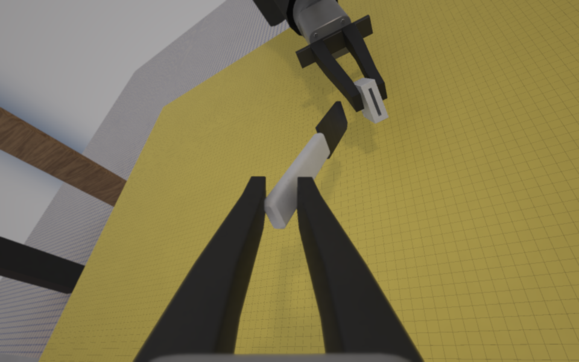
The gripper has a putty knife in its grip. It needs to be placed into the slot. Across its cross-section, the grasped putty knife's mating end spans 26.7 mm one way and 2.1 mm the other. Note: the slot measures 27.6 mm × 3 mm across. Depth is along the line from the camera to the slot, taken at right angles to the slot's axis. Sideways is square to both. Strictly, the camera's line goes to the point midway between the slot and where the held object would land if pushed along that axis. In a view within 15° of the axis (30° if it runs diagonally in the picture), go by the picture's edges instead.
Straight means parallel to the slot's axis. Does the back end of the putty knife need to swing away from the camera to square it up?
Yes
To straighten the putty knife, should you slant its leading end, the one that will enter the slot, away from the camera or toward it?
toward
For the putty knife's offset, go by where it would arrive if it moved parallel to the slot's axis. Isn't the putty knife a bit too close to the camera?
Yes
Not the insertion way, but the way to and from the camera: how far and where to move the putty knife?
24 mm farther from the camera
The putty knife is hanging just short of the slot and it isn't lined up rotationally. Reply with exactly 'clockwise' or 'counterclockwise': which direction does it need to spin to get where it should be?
counterclockwise
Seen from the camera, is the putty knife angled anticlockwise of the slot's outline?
No
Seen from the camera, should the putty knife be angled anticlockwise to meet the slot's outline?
Yes
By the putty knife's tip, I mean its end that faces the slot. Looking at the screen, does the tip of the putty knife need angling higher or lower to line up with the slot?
Lower
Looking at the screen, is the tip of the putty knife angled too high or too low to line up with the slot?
Too high
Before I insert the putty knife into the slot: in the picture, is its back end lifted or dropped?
Dropped
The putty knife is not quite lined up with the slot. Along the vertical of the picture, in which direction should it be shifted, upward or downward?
Upward
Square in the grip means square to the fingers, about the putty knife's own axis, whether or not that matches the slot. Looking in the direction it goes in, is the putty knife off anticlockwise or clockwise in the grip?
anticlockwise
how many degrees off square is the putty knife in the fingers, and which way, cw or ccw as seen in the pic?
26° ccw
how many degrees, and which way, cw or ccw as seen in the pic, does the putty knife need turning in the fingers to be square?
26° cw
